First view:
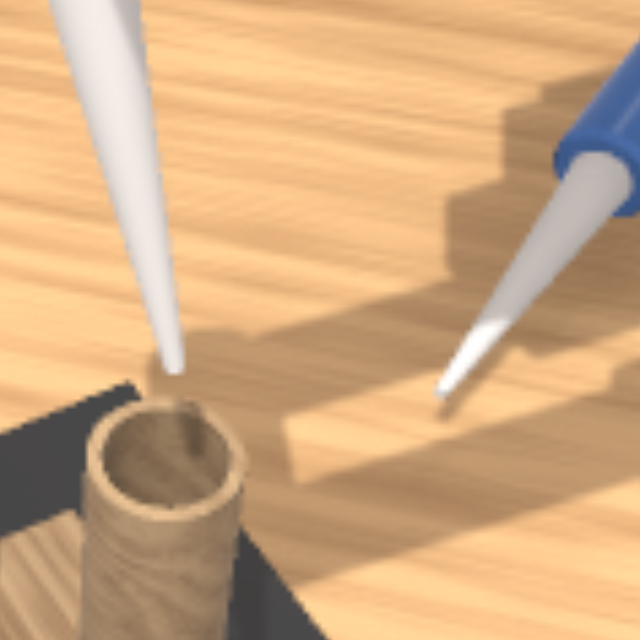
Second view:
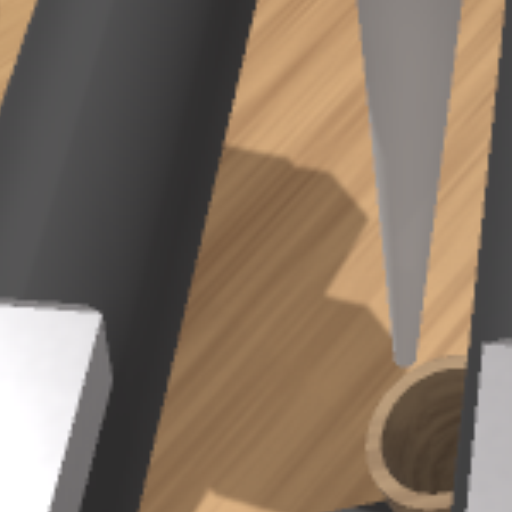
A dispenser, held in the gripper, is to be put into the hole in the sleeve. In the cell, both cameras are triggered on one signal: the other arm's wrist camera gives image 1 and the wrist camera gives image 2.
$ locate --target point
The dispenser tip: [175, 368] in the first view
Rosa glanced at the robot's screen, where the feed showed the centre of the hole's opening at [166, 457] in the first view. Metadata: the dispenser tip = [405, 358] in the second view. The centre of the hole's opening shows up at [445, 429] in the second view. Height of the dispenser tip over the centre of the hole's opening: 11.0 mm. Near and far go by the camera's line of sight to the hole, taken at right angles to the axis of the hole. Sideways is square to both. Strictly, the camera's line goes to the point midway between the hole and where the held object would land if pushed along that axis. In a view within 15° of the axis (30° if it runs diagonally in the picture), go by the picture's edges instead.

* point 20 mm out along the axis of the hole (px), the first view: [179, 295]
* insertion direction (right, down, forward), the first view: [0.05, 0.67, 0.74]
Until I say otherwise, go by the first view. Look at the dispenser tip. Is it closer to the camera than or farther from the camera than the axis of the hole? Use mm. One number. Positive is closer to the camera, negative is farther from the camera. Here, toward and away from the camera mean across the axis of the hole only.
-0.4
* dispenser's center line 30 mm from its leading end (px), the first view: [102, 36]
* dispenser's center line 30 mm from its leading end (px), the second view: [408, 79]
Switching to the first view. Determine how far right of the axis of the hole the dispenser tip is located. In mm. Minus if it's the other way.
0.1
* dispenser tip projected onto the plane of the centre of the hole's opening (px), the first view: [168, 453]
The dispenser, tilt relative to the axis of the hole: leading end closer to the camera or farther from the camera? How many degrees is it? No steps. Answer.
closer, 13.5 degrees
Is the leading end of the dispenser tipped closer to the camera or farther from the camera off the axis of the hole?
closer
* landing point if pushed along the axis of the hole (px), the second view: [448, 433]
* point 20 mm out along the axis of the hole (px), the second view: [363, 289]
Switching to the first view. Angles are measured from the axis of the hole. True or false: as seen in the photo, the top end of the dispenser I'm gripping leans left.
True
